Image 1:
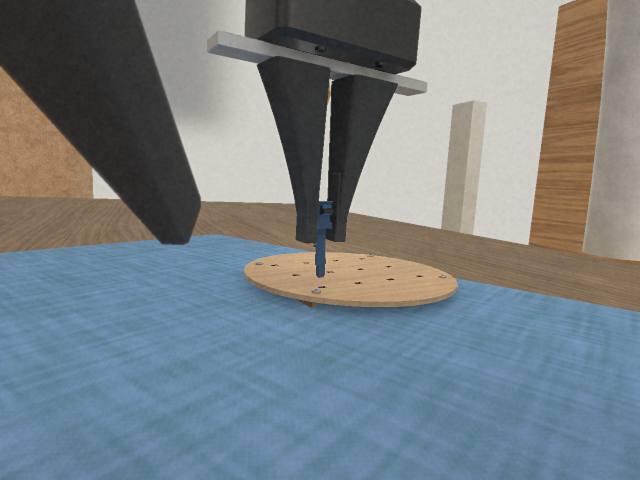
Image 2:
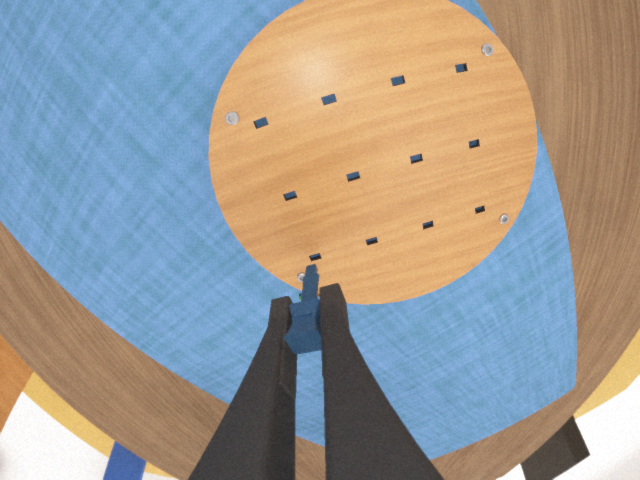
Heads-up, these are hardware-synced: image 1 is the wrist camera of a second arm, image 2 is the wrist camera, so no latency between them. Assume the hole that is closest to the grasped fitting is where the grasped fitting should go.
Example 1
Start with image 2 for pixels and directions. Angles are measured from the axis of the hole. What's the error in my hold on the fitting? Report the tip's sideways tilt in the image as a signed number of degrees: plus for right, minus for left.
2.8°
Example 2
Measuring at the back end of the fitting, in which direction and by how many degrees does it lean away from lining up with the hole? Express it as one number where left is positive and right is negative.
+2.8°
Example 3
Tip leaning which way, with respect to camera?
Away from the camera.
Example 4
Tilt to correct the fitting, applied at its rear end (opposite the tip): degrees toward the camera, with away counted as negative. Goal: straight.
-1.6°
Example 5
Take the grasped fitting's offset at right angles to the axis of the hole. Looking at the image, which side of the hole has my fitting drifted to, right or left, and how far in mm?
Left, 1 mm
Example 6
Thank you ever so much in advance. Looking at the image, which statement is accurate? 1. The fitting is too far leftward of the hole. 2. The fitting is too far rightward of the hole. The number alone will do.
1
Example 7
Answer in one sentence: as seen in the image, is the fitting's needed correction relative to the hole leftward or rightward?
Its needed correction is rightward.
